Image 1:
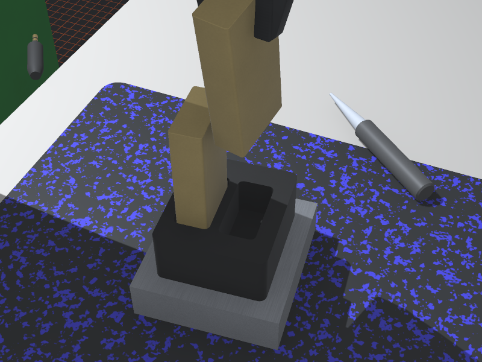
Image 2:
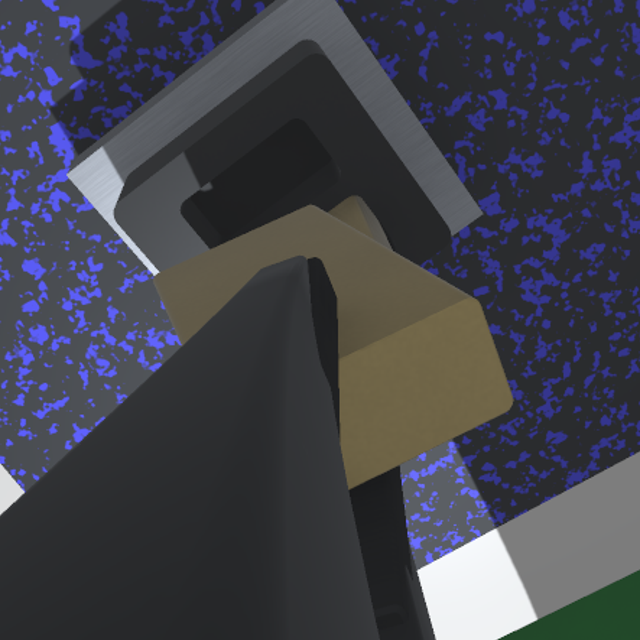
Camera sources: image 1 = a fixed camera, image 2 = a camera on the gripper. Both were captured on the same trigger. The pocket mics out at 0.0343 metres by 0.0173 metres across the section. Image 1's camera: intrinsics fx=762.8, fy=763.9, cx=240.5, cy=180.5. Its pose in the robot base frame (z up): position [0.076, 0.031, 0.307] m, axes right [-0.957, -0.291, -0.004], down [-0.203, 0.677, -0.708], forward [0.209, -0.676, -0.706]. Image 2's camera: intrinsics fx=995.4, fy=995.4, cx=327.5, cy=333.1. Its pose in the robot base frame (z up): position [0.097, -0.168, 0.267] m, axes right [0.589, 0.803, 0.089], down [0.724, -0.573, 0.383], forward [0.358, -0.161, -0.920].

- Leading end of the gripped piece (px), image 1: [248, 124]
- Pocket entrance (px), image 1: [246, 209]
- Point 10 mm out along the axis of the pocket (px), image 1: [246, 194]
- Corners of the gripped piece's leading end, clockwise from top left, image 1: [253, 92], [283, 105], [243, 158], [213, 144]
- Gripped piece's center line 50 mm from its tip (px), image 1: [239, 39]
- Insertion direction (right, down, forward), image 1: [0.00, 0.71, 0.71]
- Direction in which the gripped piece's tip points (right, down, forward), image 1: [0.07, 0.55, 0.83]
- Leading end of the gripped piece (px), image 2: [249, 276]
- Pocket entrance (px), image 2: [260, 192]
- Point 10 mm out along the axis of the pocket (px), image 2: [261, 203]
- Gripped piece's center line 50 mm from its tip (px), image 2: [320, 355]
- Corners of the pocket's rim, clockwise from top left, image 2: [175, 207], [299, 113], [345, 176], [224, 266]
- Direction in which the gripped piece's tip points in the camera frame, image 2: [-0.26, -0.26, 0.93]
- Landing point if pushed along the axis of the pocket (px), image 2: [246, 206]
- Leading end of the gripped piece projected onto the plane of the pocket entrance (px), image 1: [248, 202]
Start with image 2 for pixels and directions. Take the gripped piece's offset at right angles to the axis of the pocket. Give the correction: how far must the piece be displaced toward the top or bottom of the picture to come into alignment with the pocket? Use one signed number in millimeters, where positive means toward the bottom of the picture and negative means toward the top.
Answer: -3 mm
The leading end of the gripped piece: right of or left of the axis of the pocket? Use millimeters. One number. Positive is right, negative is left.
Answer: -3
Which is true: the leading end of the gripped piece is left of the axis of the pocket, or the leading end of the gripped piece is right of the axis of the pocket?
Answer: Left
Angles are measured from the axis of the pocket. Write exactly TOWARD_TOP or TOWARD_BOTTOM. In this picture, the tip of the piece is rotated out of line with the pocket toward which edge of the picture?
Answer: TOWARD_BOTTOM
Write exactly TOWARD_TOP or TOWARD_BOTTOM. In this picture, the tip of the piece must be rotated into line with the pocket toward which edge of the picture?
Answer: TOWARD_TOP
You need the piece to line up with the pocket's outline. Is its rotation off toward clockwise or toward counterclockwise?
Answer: It's off toward clockwise.
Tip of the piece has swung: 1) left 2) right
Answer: 1
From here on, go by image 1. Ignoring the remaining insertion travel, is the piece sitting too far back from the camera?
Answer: Yes.
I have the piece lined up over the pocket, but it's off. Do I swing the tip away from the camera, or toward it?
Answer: Toward the camera.
